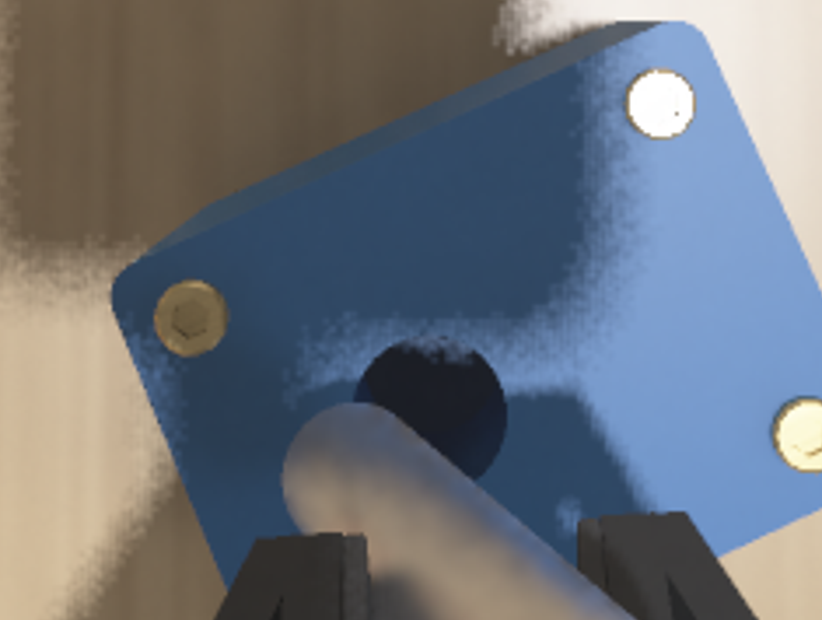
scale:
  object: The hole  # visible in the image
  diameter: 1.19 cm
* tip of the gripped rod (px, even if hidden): (348, 471)
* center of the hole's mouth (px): (429, 415)
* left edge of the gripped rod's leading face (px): (299, 474)
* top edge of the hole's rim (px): (429, 335)
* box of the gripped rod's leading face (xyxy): [299, 420, 397, 523]
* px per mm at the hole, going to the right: 13.1
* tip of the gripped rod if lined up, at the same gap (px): (428, 439)
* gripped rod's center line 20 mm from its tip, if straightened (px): (334, 540)
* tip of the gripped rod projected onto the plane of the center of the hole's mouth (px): (354, 446)

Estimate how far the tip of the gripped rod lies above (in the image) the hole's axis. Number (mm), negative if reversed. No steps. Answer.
-2.2

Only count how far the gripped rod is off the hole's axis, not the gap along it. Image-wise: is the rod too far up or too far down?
Too far down

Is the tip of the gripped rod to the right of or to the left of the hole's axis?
left

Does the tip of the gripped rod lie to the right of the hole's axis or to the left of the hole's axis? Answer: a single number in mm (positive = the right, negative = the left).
-5.7

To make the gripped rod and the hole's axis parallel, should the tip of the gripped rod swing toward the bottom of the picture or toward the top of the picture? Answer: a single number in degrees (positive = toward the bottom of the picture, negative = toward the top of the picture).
0

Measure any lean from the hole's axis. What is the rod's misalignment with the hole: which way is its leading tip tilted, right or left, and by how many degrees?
Left, 13 degrees

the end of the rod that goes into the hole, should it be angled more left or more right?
right
